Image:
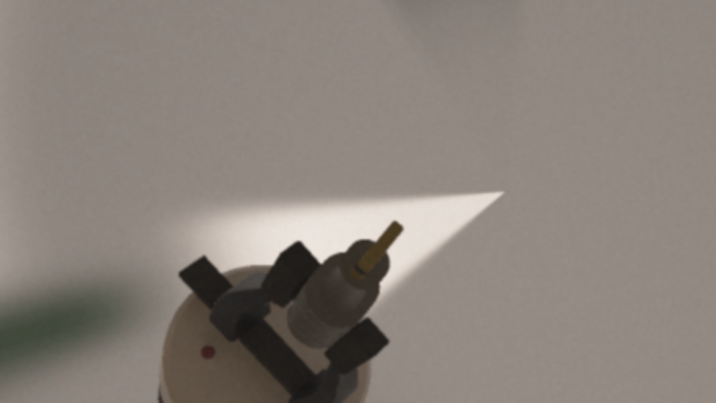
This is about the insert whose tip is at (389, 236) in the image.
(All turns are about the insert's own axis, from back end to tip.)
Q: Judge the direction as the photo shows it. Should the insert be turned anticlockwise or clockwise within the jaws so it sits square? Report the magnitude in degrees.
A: clockwise, 10 degrees
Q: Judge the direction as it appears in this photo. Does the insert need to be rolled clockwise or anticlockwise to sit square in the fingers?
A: clockwise
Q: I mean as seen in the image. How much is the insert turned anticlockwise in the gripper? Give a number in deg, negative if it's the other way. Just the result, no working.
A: +10
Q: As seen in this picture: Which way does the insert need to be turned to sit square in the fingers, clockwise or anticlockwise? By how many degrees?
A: clockwise, 10 degrees
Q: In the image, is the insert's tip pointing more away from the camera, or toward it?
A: toward
